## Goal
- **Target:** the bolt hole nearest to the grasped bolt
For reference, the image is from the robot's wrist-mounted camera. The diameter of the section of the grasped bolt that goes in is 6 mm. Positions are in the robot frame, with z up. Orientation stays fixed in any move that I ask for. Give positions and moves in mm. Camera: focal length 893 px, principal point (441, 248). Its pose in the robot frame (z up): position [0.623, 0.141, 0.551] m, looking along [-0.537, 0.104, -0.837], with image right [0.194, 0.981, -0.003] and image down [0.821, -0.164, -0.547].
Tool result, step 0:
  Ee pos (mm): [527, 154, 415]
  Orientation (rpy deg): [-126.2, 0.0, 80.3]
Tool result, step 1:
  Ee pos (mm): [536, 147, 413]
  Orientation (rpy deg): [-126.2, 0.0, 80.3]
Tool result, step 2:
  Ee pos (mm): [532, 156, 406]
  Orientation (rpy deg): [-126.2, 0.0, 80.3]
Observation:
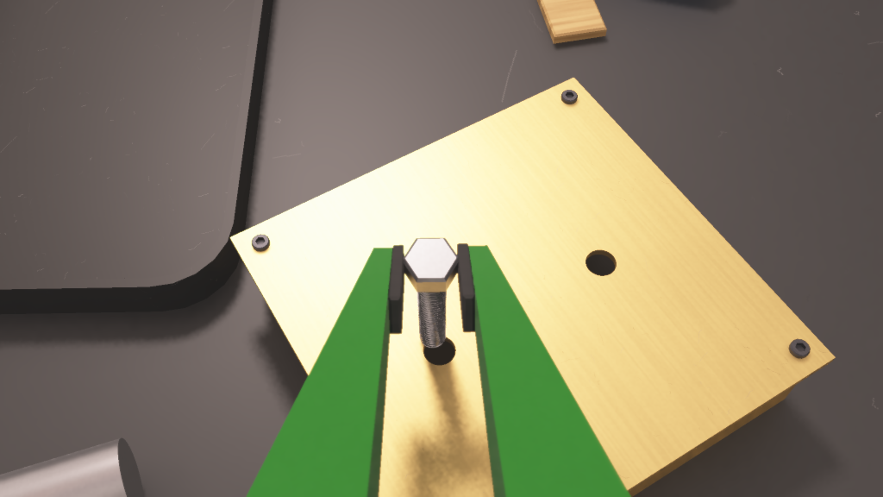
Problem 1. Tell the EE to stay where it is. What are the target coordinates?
[532, 156, 406]

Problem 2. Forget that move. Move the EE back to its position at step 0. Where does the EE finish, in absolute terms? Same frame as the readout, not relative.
[527, 154, 415]

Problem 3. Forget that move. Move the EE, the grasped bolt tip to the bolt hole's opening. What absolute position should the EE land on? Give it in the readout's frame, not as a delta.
[536, 157, 406]
